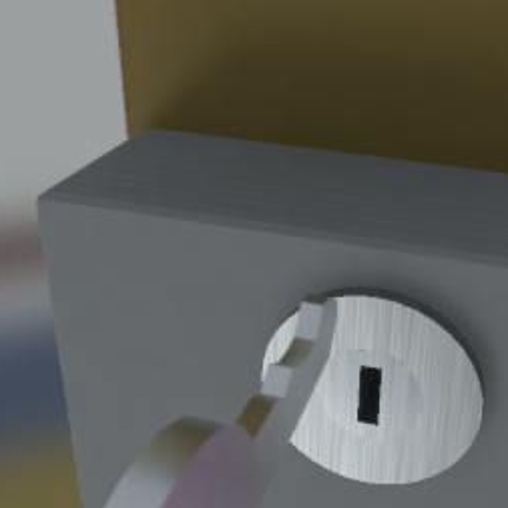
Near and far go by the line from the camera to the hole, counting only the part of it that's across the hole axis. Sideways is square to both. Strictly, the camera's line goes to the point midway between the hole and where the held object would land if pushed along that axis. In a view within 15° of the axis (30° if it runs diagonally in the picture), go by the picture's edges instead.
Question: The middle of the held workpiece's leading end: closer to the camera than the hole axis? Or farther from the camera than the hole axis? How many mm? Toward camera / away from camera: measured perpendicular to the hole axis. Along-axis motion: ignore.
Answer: 19.8 mm closer
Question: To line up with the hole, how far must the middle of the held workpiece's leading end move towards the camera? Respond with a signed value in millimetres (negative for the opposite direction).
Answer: -19.8
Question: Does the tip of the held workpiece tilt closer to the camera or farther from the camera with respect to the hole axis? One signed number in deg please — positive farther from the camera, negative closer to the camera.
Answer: -6
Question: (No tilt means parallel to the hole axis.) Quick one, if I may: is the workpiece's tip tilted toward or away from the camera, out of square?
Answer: Toward
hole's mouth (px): [369, 395]
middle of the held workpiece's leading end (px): [327, 308]
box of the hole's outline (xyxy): [357, 364, 382, 425]
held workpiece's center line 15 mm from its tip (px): [281, 396]
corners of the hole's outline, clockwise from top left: [360, 364], [382, 368], [378, 425], [357, 421]
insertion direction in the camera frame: [0.22, -0.45, 0.87]
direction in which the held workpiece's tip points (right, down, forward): [0.24, -0.53, 0.81]
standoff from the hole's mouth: 14.6 mm
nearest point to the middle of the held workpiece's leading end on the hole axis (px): [342, 464]
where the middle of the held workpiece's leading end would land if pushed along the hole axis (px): [358, 252]
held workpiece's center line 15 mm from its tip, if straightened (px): [284, 384]
